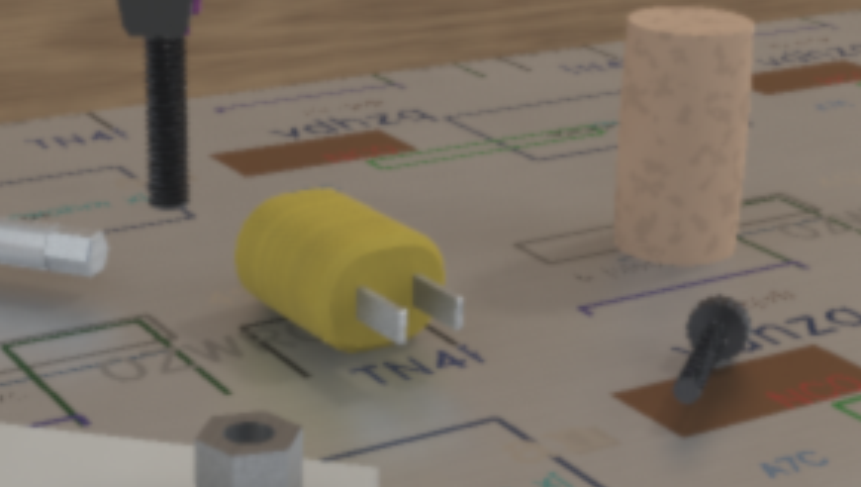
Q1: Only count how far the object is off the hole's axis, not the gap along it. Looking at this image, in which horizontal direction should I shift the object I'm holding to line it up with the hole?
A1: To the right.
